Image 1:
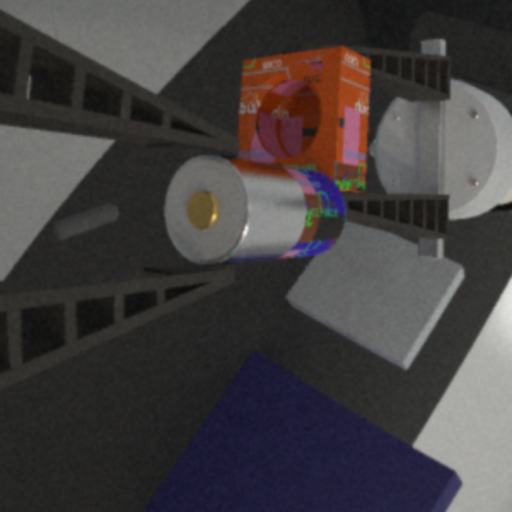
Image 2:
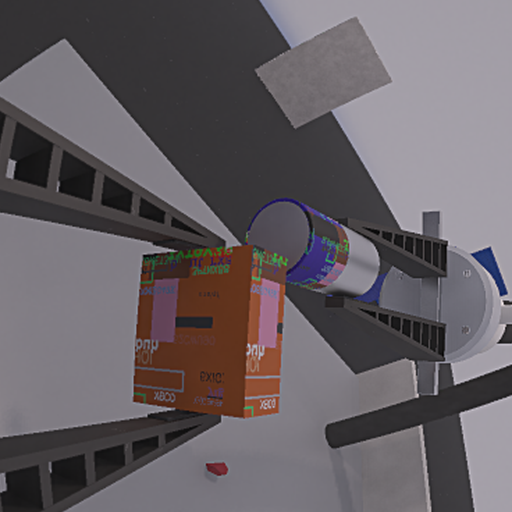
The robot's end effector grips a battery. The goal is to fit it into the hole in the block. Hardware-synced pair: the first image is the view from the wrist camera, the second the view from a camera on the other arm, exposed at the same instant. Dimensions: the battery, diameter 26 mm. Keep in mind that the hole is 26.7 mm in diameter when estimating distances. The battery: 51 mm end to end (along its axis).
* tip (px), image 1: (308, 213)
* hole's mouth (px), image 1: (283, 117)
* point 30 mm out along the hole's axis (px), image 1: (220, 101)
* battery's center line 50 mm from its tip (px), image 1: (203, 209)
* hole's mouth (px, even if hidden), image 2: (222, 335)
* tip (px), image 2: (276, 237)
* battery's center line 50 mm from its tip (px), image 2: (349, 266)
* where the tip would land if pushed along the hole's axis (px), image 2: (269, 233)
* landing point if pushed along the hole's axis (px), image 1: (316, 213)
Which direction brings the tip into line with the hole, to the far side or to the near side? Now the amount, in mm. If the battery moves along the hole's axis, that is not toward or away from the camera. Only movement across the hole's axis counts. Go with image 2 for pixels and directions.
far side, 6.8 mm
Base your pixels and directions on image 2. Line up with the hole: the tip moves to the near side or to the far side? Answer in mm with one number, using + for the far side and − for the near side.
6.8
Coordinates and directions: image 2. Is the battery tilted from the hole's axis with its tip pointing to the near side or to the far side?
far side
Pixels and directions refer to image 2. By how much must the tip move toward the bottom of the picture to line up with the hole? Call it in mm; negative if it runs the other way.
33.8
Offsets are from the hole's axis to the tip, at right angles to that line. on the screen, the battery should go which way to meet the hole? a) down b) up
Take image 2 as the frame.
a
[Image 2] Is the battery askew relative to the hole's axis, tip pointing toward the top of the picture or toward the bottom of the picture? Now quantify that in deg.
down, 1.8 degrees
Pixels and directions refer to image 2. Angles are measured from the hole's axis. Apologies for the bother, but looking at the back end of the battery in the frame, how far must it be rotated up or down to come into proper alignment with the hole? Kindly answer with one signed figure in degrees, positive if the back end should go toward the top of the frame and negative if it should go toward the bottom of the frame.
-1.8°
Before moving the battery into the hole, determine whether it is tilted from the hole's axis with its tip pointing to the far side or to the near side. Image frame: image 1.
far side
